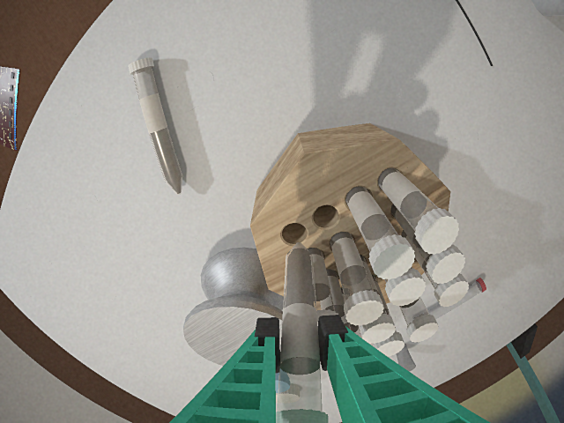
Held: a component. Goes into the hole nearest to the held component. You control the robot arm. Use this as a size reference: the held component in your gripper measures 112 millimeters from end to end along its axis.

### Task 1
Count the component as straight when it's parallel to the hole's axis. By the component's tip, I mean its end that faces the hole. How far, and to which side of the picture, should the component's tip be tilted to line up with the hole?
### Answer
2.9° to the left
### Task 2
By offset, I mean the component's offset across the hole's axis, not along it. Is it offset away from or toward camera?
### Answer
Away
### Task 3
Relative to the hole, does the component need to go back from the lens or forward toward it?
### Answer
Forward toward the lens, 2.1 mm.
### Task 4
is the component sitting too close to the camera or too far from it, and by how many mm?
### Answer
too far from the camera, 2.1 mm
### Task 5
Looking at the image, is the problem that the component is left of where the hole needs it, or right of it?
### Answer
It's right of it.
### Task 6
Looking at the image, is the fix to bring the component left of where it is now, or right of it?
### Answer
The fix is to bring it left.
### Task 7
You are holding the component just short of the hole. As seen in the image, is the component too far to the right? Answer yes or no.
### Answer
Yes
